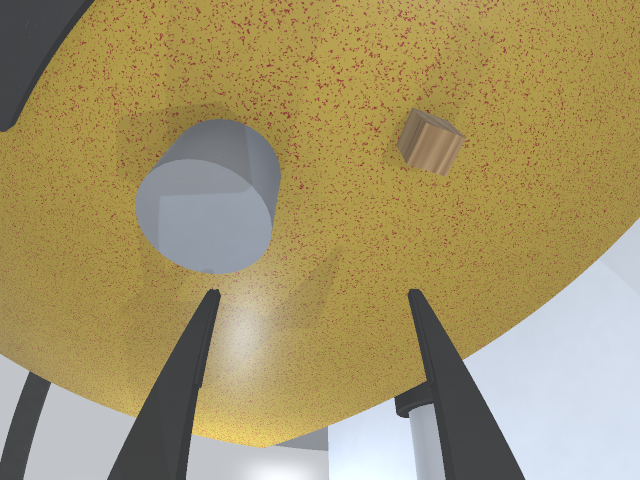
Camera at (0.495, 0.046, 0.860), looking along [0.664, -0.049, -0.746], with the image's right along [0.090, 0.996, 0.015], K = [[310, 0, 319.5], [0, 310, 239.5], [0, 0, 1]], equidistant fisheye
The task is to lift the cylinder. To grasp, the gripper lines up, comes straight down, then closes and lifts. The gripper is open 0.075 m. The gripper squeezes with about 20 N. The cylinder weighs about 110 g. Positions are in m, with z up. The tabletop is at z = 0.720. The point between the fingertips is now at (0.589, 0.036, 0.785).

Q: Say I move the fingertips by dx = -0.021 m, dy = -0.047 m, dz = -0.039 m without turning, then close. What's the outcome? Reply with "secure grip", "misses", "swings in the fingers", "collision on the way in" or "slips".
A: secure grip

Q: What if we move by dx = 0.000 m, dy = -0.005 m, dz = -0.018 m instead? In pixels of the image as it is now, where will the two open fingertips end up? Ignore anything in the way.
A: (217, 260) and (387, 261)

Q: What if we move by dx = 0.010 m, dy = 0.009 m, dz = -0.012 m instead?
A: (252, 285) and (420, 284)

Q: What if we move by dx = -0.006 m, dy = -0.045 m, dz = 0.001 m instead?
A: (123, 286) and (293, 292)

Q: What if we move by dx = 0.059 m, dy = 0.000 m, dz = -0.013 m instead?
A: (258, 338) and (390, 337)

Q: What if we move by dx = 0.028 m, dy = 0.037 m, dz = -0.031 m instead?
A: (319, 276) and (455, 273)

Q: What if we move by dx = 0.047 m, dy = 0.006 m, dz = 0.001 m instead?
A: (260, 351) and (407, 348)

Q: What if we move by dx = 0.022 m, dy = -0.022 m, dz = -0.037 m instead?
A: (209, 266) and (347, 267)
